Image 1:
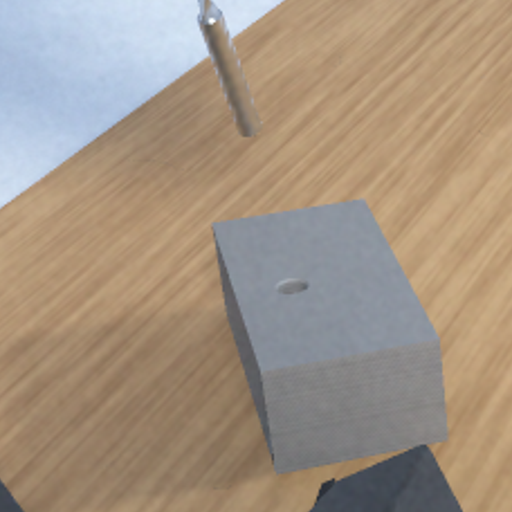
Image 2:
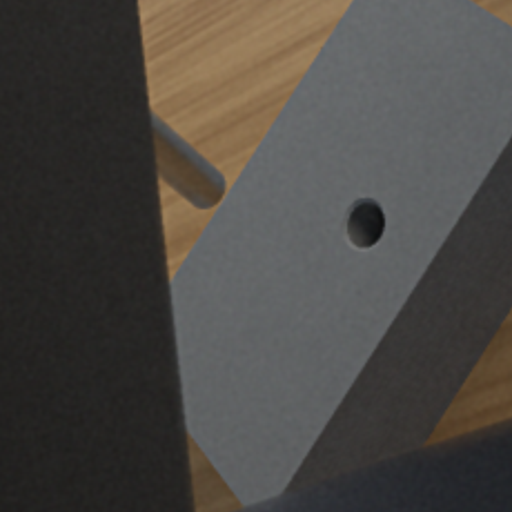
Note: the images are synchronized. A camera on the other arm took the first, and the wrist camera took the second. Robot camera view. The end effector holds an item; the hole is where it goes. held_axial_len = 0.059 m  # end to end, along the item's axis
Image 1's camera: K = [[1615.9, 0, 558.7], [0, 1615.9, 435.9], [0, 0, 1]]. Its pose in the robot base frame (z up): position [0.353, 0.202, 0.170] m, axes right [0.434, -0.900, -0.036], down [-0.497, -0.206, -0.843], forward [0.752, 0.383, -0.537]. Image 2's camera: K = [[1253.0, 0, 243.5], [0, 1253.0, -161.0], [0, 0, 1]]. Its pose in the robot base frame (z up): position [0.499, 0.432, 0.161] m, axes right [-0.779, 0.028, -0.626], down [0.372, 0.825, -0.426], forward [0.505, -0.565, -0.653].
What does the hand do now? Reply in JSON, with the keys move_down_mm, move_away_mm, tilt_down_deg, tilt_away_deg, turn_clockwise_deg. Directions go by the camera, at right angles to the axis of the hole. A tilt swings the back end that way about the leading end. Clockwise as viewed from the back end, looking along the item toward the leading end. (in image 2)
{"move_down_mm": -2.8, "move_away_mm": 2.7, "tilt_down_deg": 10, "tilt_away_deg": 15, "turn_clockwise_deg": 0}
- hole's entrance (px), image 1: (291, 286)
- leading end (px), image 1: (251, 131)
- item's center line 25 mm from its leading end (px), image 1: (211, 20)
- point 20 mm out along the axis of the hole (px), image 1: (279, 194)
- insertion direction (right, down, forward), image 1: [0.04, 0.84, 0.54]
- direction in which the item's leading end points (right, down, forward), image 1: [0.14, 0.65, 0.75]
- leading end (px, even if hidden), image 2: (207, 189)
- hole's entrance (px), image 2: (363, 224)
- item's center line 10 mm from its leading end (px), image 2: (171, 158)
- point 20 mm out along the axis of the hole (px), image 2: (270, 186)
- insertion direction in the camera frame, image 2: [0.63, 0.43, 0.65]
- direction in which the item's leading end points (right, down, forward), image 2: [0.36, 0.54, 0.76]
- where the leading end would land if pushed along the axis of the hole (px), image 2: (372, 251)
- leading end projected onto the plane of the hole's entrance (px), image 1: (273, 285)
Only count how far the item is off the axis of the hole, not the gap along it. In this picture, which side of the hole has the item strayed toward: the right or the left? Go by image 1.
It has strayed toward the left.
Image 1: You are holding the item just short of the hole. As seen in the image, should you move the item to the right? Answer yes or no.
Yes
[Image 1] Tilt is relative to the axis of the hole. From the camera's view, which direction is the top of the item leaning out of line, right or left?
Left
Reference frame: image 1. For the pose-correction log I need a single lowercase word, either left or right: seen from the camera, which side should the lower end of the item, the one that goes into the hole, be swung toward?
left
